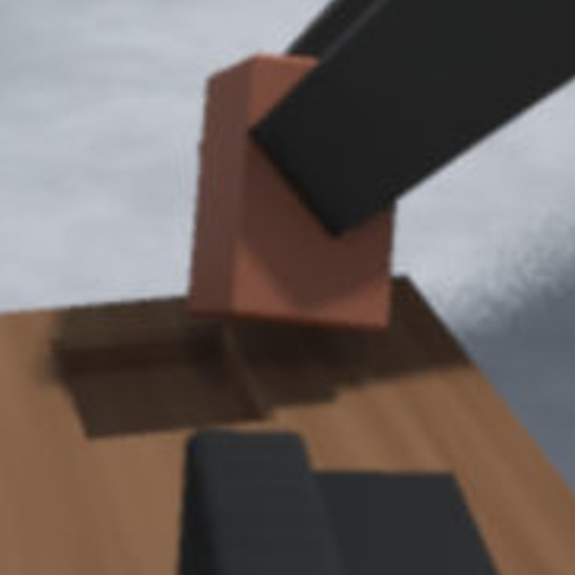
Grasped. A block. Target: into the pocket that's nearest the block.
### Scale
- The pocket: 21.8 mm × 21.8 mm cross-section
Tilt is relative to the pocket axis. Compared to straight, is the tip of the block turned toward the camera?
Yes

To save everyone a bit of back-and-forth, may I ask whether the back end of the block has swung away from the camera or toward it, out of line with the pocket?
Away

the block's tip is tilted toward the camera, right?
yes

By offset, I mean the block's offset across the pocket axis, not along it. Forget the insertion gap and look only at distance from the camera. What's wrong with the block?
Too far from the camera.

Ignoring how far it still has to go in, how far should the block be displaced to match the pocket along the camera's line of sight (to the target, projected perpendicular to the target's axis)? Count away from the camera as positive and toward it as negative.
-4 mm

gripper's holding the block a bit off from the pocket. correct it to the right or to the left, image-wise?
to the left

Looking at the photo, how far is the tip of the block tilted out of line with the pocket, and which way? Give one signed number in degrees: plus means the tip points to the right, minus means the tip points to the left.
-3°
